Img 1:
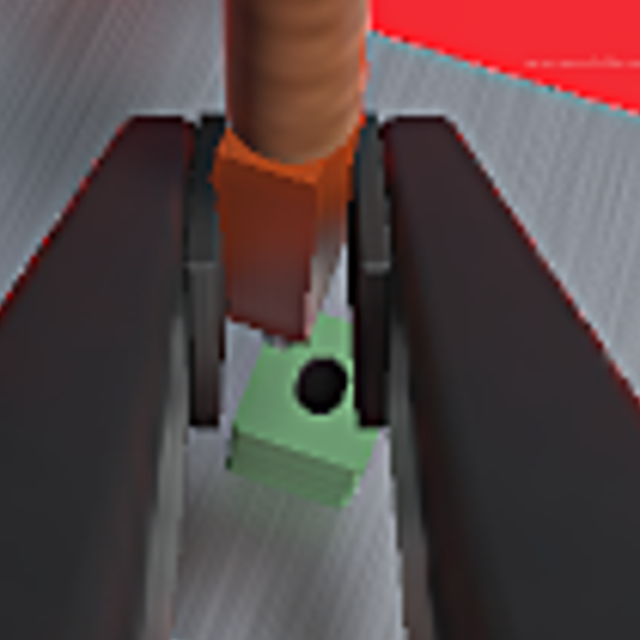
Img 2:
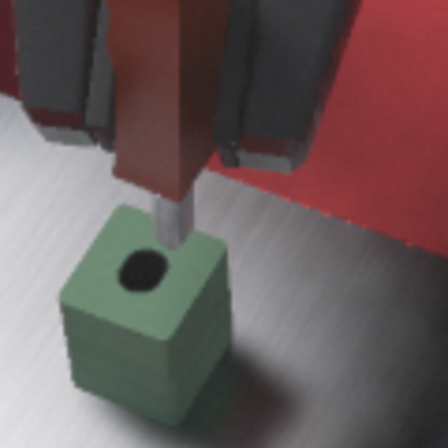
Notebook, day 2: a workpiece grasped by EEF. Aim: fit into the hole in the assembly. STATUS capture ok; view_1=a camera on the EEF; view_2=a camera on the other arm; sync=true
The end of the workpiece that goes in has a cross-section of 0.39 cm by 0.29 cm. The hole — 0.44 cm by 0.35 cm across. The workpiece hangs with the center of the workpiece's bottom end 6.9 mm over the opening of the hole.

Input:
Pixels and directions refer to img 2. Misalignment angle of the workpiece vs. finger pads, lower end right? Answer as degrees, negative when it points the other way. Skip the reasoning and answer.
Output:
1
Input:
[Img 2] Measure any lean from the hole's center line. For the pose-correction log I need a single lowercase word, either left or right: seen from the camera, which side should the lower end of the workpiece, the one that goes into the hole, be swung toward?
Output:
right
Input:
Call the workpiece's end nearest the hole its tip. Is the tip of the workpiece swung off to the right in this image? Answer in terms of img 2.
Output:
No.
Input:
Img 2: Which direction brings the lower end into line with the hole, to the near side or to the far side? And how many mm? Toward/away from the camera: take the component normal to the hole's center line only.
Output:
2.4 mm to the far side
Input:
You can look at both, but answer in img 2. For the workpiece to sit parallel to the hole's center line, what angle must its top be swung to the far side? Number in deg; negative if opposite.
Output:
1
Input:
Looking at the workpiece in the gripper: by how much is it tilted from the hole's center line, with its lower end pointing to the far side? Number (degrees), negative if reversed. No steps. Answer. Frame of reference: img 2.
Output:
1
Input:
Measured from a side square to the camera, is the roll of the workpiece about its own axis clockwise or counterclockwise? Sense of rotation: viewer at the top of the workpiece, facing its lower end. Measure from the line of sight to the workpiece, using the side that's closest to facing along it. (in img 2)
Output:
clockwise
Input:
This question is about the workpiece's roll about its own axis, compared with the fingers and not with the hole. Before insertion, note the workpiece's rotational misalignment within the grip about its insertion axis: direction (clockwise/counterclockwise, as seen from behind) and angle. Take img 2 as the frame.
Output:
Clockwise, 19°
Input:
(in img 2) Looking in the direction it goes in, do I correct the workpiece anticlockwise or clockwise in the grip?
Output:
anticlockwise
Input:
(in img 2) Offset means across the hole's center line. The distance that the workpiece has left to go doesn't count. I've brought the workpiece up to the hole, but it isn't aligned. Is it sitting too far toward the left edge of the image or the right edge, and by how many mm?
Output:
The right edge, 2.8 mm
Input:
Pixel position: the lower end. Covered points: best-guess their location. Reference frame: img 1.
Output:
(284, 332)
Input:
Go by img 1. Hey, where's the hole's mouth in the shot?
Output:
(321, 384)
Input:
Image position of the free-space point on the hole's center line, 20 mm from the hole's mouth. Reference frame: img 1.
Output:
(352, 286)
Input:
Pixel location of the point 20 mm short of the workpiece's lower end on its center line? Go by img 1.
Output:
(288, 214)
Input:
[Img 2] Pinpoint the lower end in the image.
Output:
(173, 238)
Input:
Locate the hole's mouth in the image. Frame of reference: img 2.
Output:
(142, 270)
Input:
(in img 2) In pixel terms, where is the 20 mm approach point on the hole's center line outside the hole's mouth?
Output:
(123, 109)
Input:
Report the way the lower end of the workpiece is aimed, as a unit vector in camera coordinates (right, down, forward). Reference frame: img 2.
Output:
[-0.07, 0.54, 0.84]
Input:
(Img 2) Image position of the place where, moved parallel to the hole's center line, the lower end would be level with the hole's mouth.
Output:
(179, 290)
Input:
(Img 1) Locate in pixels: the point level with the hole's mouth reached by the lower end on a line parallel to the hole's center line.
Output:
(277, 363)
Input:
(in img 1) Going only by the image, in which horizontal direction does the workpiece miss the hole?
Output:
Leftward
